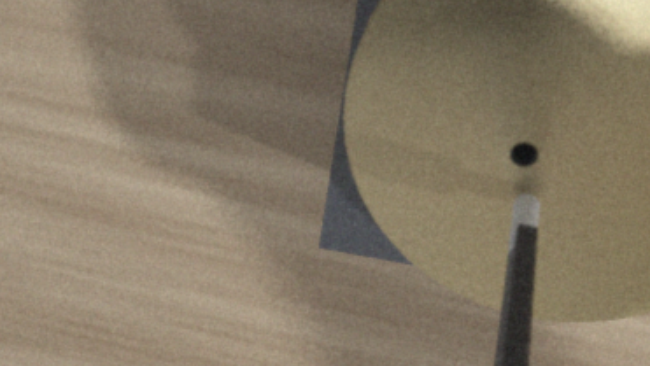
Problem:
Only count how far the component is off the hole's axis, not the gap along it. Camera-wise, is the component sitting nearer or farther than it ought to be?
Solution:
farther

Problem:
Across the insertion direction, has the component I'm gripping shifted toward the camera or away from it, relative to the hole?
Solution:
It has shifted away from the camera.

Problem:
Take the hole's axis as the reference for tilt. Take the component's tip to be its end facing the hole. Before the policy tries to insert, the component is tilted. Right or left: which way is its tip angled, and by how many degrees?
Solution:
Right, 3 degrees

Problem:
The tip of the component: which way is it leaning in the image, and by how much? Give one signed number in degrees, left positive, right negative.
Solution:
-3°
